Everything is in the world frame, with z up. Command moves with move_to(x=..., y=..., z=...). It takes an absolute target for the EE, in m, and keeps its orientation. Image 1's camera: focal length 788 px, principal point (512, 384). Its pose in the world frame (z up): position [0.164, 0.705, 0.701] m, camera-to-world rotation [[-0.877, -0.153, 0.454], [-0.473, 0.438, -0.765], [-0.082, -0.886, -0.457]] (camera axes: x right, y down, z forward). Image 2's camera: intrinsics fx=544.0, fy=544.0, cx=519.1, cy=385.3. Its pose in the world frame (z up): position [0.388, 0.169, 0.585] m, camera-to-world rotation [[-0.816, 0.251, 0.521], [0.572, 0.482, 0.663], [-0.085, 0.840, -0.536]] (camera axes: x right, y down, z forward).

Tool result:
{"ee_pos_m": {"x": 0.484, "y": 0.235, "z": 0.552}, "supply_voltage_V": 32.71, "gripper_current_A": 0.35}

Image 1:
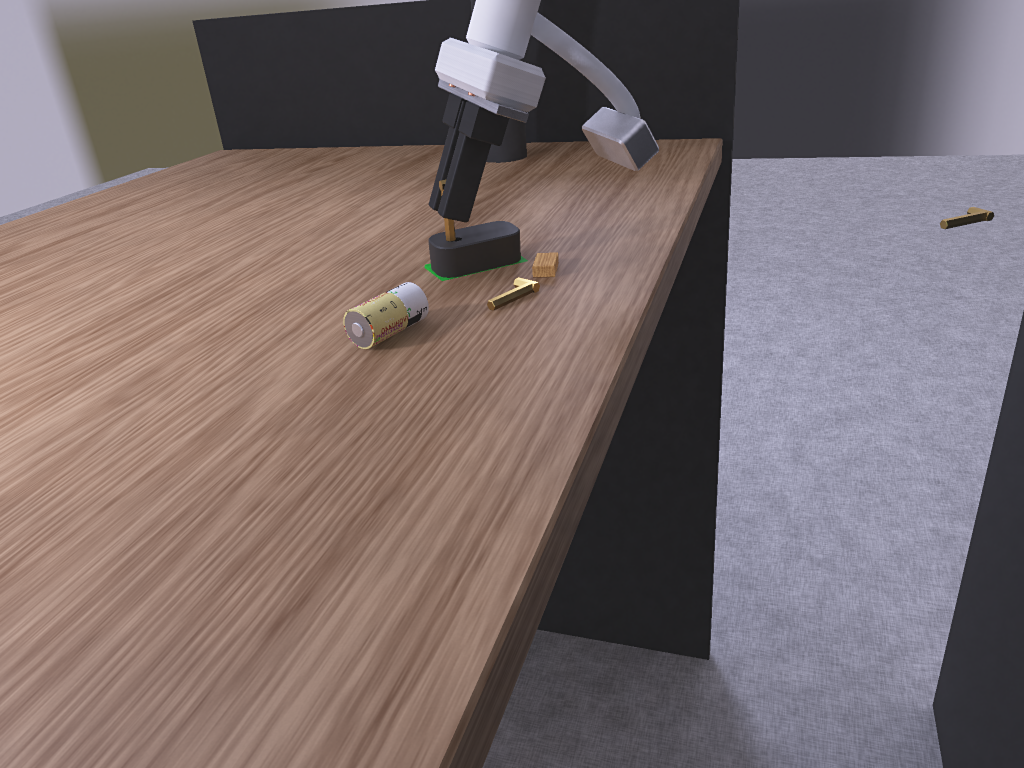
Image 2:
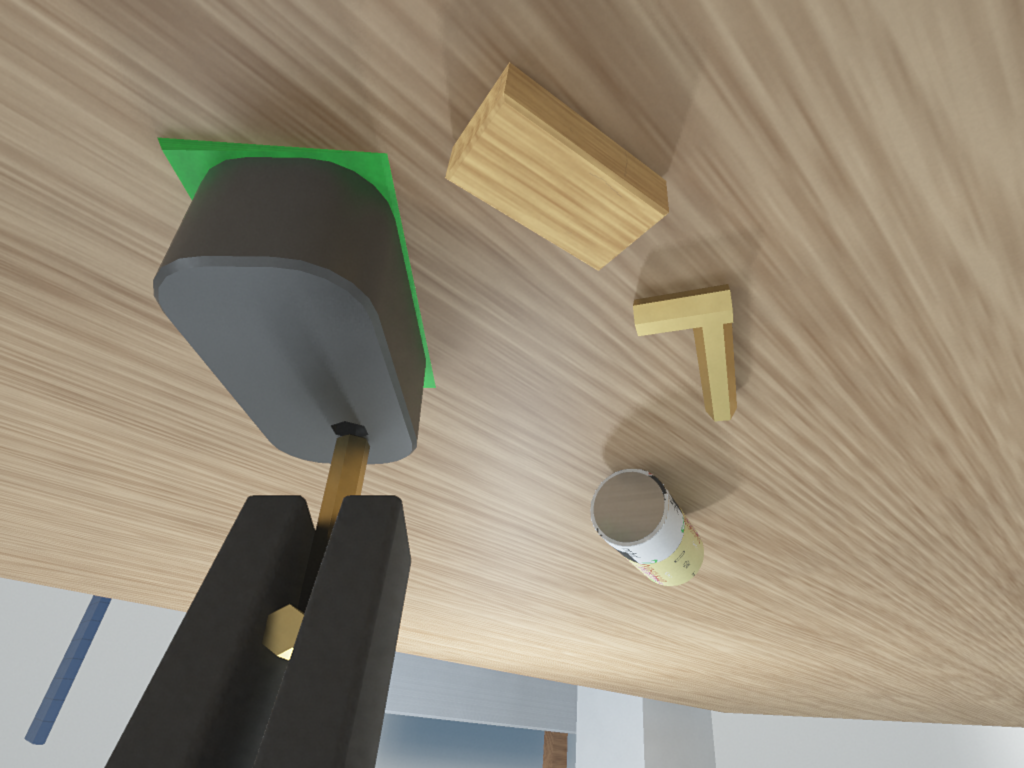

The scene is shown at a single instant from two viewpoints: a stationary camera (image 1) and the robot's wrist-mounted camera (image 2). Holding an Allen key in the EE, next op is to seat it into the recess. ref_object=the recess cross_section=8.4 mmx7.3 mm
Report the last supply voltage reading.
32.71 V
